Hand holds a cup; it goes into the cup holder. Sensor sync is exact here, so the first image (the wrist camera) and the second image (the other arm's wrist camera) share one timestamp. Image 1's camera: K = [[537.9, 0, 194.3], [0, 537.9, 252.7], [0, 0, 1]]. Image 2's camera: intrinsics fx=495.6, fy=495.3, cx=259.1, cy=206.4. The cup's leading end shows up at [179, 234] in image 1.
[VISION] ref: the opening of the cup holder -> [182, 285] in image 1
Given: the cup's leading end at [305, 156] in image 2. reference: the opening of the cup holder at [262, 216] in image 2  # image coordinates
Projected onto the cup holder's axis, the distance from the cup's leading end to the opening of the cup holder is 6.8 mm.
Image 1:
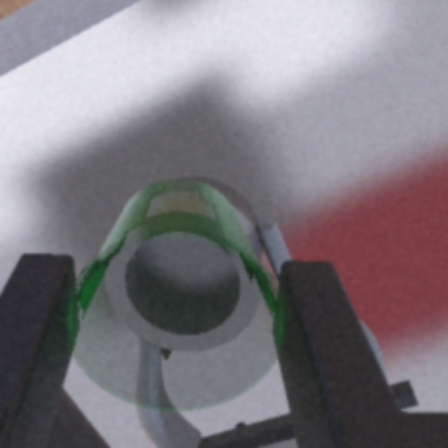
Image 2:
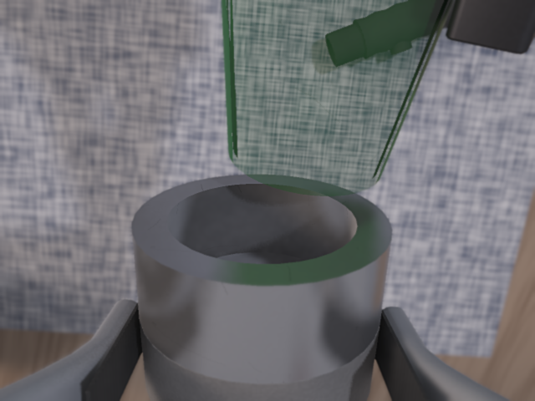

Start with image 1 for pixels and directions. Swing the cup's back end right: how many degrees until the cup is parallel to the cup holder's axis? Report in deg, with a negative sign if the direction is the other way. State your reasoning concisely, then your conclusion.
Leading end at [179, 234]
30 mm back along its center line: [177, 292]
If it were straight, that would be at [159, 283]
The difference has a component of 20.0 px right
At about 4.17 px/mm, that's 20.0 / 4.17 = 4.8 mm
Its back end leans asin(4.8 / 30) = 9° that way, so its leading end points left
Answer: -9
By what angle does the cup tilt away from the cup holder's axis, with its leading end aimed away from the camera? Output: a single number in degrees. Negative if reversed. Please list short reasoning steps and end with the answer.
Leading end at [179, 234]
30 mm back along its center line: [177, 292]
If it were straight, that would be at [159, 283]
The difference has a component of 3.7 px farther from the camera
At about 3.61 px/mm, that's 3.7 / 3.61 = 1.0 mm
Its back end leans asin(1.0 / 30) = 2° that way, so its leading end points closer to the camera
Answer: -2
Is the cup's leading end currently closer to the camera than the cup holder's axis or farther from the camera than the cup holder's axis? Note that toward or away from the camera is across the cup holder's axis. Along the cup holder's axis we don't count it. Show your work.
Image 1: leading end at [179, 234], cup holder at [182, 285]
Image 2: leading end at [305, 156], cup holder at [262, 216]
Let g be the gap along the axis, d the offset away from image 1's camera, and s the offset to the right in image 1
s ≈ -6.0 mm
In image 1 it looks -13.9 mm out along the axis: 0.49 g + 0.87 d + 0.03 s = -13.9
In image 2 it looks 13.8 mm out along the axis: 0.91 g - 0.3 d - 0.29 s = 13.8
Solving: g = 6.8 mm, d = -19.6 mm
Answer: closer
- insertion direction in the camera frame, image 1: [0.13, -0.42, 0.90]
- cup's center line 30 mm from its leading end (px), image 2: [329, 17]
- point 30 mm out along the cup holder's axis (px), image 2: [266, 59]
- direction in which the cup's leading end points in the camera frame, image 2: [-0.11, 0.85, 0.52]
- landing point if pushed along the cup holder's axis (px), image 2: [303, 185]
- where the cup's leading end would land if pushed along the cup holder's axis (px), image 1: [182, 225]
